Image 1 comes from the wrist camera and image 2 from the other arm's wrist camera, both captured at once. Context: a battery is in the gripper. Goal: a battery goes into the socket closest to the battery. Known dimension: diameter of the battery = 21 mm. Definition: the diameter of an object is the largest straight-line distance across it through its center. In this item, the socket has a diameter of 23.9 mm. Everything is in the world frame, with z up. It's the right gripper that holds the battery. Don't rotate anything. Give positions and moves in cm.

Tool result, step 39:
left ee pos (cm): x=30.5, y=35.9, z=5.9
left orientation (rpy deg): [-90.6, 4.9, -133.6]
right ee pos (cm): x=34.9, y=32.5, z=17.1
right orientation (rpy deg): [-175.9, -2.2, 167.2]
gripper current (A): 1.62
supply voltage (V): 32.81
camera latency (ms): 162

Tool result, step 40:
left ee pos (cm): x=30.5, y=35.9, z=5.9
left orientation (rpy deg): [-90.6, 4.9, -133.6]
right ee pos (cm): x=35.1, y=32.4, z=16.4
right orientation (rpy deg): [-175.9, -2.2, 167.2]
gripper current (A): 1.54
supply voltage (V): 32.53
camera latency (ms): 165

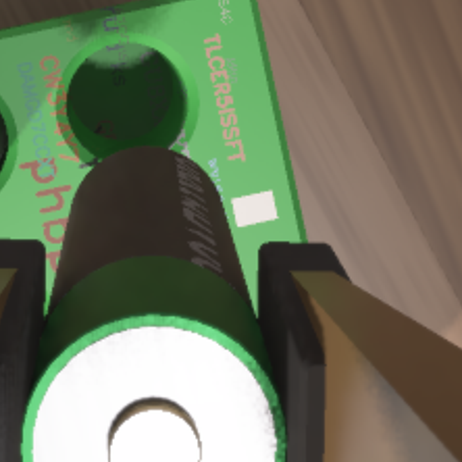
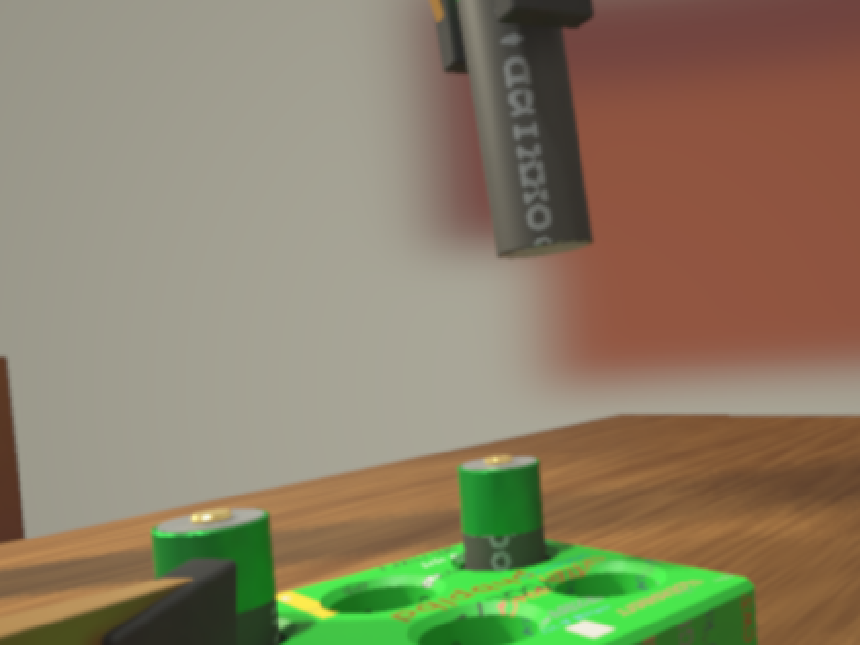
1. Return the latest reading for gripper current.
1.54 A

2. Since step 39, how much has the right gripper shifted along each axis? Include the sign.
x=0.2, y=-0.1, z=-0.7

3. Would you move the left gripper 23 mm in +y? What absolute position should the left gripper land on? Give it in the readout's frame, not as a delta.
x=30.5, y=38.2, z=5.9
